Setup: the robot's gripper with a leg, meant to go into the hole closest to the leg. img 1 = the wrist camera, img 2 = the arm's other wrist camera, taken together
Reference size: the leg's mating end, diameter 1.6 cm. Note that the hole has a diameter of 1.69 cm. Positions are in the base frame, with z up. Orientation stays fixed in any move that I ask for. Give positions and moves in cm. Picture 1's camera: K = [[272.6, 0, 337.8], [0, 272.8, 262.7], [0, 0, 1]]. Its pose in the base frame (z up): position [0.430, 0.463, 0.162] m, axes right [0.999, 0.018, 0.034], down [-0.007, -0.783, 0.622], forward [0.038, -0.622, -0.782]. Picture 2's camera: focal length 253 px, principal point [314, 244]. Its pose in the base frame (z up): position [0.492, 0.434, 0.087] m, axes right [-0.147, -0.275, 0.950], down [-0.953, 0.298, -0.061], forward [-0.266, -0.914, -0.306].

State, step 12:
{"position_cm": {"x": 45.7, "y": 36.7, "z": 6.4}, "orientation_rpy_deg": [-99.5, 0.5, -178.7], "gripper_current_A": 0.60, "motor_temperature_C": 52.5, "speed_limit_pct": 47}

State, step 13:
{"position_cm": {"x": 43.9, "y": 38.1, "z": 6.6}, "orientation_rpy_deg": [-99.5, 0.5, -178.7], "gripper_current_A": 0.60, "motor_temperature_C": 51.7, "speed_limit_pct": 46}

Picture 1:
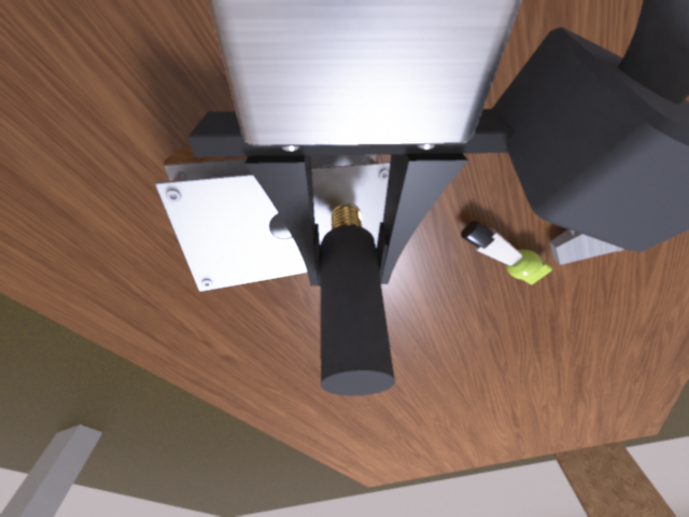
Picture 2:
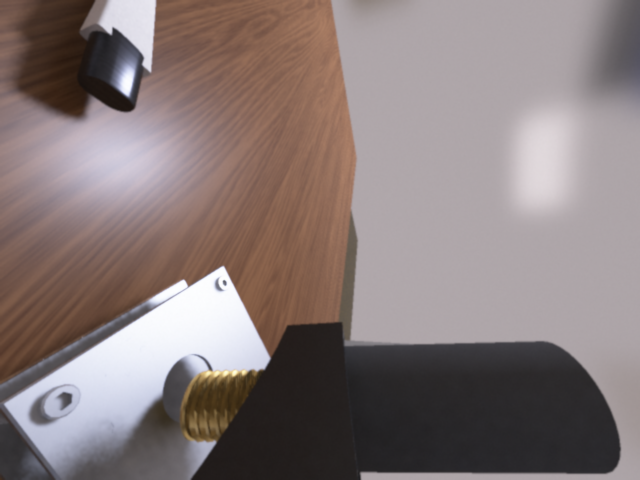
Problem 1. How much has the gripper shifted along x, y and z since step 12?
{"x": -1.8, "y": 1.4, "z": 0.2}
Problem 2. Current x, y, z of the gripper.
{"x": 43.9, "y": 38.1, "z": 6.6}
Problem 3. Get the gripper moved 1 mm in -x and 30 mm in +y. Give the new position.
{"x": 43.8, "y": 41.1, "z": 6.6}
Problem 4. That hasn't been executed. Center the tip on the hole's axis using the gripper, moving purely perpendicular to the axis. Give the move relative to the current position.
{"x": 0.2, "y": -0.4, "z": -0.1}
